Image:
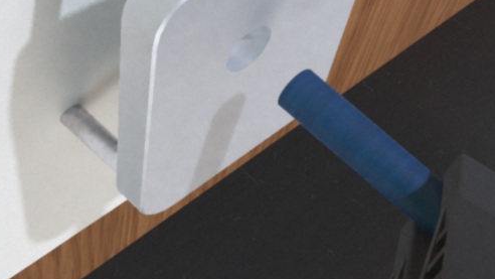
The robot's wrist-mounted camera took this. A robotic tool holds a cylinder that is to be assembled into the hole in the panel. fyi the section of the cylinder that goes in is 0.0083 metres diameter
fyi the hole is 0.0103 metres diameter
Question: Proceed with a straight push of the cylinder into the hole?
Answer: Yes. It's lined up and straight, so slide it straight in.
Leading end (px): (294, 87)
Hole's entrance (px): (249, 49)
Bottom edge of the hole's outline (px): (228, 70)
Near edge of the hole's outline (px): (239, 40)
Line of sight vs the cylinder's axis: 72°
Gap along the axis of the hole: 10 mm
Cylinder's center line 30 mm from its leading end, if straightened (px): (423, 199)
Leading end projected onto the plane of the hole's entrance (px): (251, 49)
